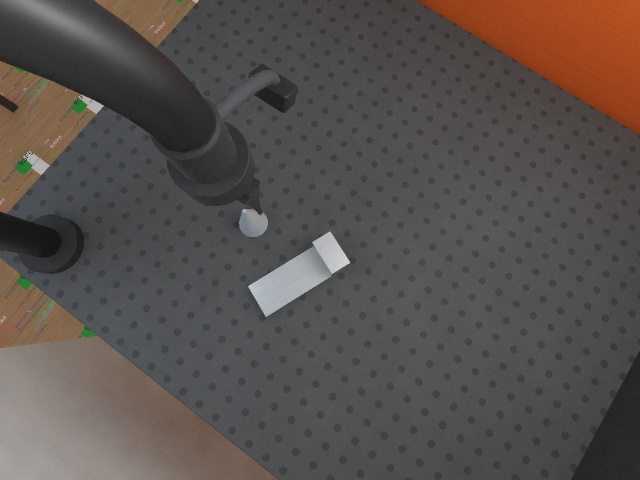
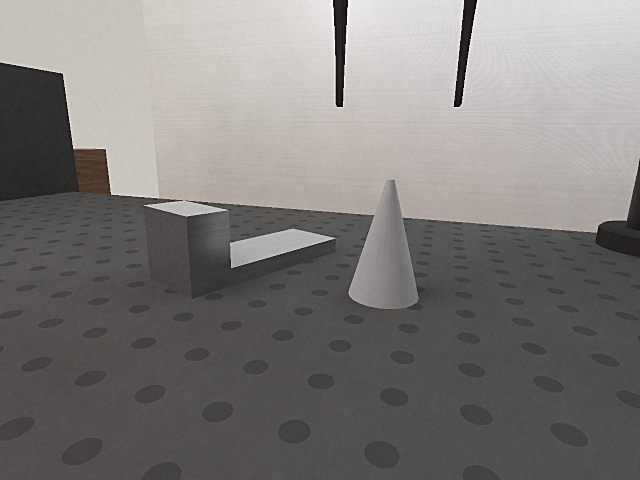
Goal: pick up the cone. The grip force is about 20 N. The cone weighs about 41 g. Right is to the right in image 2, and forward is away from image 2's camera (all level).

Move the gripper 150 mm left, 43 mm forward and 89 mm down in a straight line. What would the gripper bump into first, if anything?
The stepped steel block
